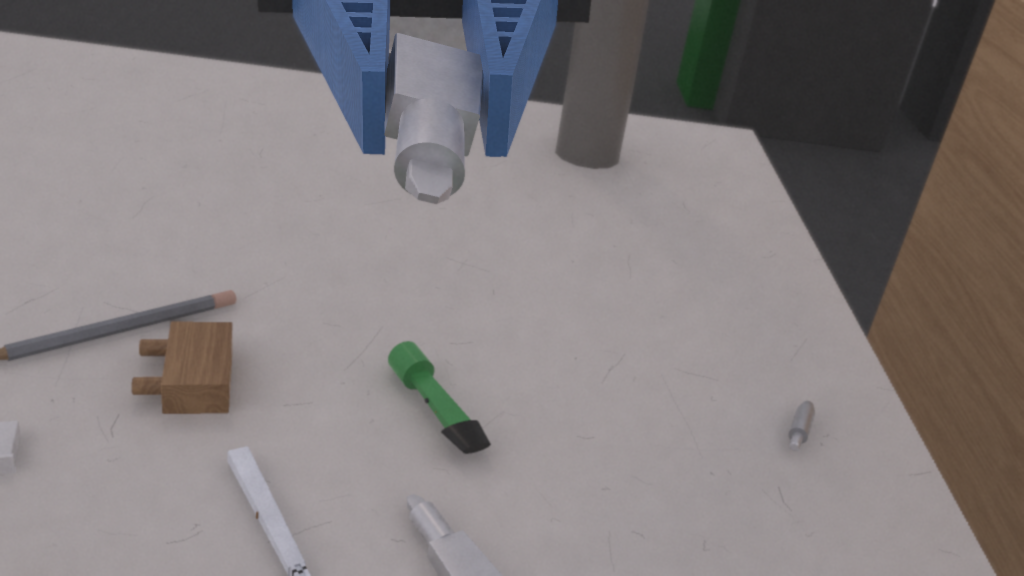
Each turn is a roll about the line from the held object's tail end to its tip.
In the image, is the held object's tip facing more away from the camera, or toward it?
toward
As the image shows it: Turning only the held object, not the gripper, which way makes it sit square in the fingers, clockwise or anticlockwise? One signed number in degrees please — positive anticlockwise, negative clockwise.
13
